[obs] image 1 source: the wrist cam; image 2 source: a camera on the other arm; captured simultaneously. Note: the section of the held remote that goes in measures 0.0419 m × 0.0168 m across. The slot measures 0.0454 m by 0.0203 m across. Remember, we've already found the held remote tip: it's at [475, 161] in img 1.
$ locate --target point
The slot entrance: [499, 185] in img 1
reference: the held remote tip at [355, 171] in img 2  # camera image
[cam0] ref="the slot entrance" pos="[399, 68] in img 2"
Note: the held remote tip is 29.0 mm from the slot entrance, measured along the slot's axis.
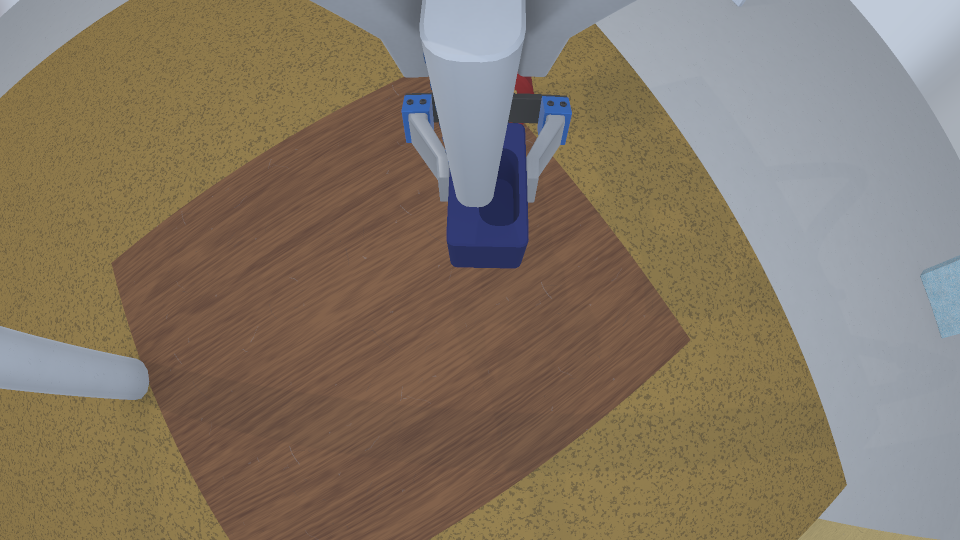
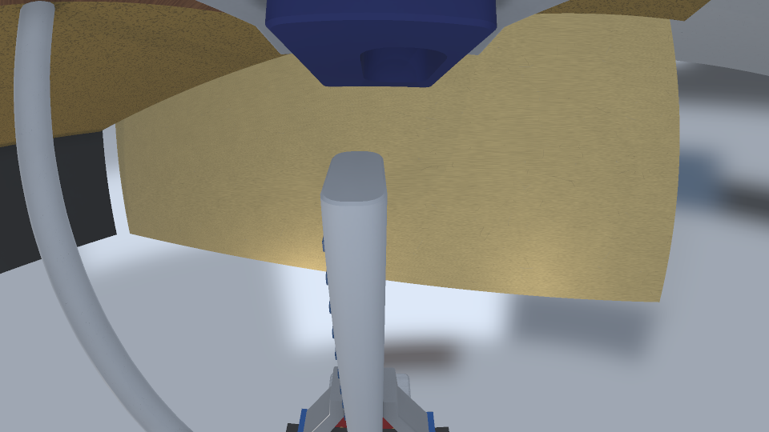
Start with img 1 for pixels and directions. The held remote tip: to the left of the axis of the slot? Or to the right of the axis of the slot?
Left

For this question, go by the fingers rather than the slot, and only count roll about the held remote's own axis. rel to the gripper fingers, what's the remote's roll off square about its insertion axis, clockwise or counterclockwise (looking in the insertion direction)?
clockwise

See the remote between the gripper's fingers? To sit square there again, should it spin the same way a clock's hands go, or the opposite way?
It should spin the opposite way to a clock's hands, by 2°.

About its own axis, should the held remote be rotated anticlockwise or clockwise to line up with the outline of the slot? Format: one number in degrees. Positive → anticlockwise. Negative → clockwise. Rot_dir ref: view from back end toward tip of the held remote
1

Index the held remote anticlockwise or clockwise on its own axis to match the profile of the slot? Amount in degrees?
Anticlockwise, 1°

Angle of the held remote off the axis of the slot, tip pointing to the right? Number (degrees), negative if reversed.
-1

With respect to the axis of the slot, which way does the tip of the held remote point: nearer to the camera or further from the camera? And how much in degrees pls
Further, 15°

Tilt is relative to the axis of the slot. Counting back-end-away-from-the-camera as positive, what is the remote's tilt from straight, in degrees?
-15 degrees

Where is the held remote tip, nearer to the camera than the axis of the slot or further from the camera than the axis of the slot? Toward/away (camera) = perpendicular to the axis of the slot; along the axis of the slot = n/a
Nearer

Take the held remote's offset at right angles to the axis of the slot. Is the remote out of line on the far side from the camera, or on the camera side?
On the camera side, 4.3 mm.
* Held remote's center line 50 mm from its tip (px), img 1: [475, 119]
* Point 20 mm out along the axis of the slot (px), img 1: [501, 165]
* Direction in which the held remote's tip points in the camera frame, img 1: [-0.01, 0.03, 1.00]
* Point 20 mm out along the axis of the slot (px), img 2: [398, 140]
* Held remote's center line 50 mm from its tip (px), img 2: [359, 303]
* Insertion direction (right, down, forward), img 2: [0.01, -0.98, -0.22]
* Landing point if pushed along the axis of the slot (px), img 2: [356, 71]
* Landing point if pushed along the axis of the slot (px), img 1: [475, 191]
